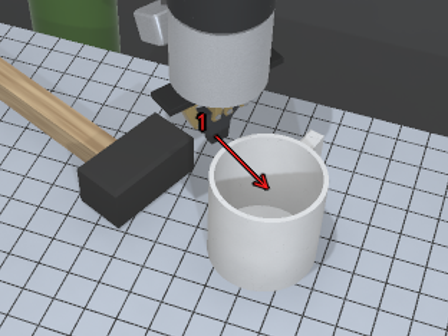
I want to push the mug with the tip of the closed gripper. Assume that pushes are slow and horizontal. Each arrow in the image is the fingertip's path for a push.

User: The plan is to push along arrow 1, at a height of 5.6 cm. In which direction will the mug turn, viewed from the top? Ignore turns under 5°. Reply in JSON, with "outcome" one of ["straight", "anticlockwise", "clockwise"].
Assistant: {"outcome": "straight"}
